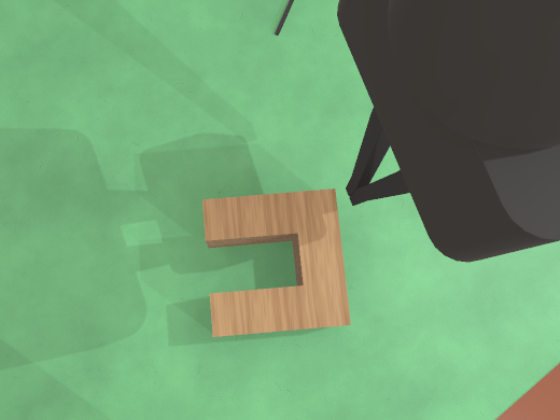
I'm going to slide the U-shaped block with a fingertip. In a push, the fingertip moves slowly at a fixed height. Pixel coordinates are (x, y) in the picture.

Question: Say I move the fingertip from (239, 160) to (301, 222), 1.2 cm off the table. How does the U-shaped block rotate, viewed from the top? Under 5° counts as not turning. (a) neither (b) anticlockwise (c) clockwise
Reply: c
